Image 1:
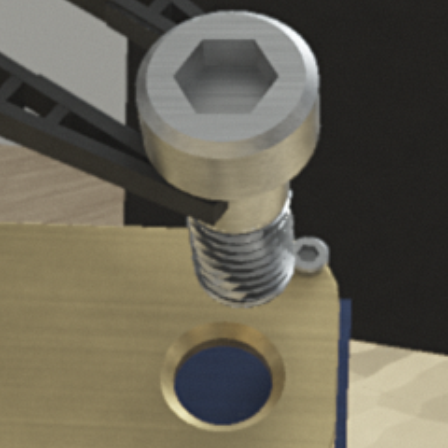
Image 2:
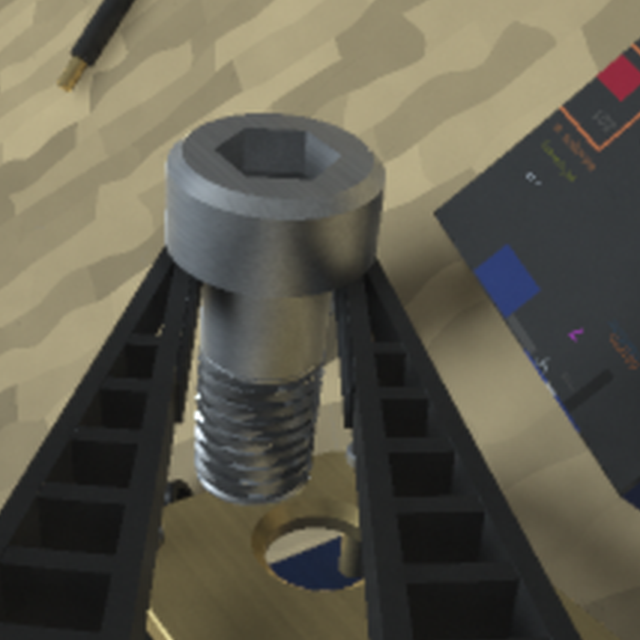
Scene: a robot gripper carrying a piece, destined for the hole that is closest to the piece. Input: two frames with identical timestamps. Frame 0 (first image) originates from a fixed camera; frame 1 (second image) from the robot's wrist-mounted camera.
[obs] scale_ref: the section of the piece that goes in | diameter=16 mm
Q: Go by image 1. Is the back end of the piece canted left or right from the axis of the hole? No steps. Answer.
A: left
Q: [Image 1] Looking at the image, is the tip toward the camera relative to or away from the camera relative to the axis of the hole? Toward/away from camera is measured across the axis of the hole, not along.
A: away
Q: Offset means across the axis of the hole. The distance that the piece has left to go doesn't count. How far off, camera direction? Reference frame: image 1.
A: 10 mm too far from the camera.
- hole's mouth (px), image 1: [222, 375]
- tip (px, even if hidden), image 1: [244, 267]
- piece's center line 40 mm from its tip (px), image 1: [229, 114]
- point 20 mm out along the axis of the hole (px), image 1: [221, 313]
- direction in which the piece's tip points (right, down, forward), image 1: [0.10, 0.48, 0.87]
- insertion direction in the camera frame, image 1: [0.05, 0.47, 0.88]
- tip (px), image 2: [252, 469]
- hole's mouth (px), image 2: [321, 542]
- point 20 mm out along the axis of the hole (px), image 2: [331, 439]
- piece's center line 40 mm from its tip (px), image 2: [272, 217]
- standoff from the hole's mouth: 17 mm
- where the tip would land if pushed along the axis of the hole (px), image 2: [248, 554]
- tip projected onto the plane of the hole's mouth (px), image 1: [244, 320]
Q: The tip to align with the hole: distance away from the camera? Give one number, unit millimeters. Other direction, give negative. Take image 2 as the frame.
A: 4
